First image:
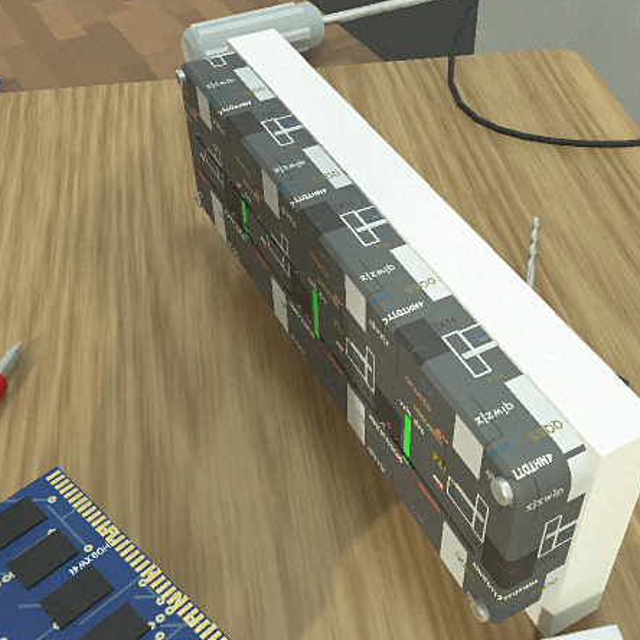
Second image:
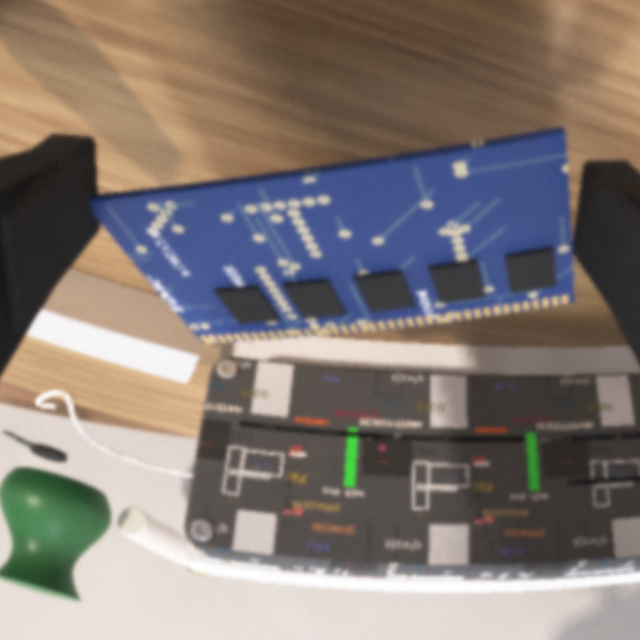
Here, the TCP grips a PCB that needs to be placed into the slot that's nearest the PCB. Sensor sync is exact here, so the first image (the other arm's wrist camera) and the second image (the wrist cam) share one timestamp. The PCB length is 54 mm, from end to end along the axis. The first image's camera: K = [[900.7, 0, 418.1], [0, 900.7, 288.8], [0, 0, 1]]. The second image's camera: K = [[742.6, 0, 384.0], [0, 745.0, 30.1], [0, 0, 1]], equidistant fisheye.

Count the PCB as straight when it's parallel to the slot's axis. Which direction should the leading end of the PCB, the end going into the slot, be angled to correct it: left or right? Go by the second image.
left

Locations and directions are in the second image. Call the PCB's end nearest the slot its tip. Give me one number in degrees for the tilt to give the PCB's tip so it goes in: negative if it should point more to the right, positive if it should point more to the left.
+17°

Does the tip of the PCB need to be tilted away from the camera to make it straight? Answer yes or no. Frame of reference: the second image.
no

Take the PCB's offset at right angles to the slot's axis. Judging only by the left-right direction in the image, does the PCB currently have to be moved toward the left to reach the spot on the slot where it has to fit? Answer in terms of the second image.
No

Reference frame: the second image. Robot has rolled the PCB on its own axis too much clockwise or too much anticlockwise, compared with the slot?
anticlockwise
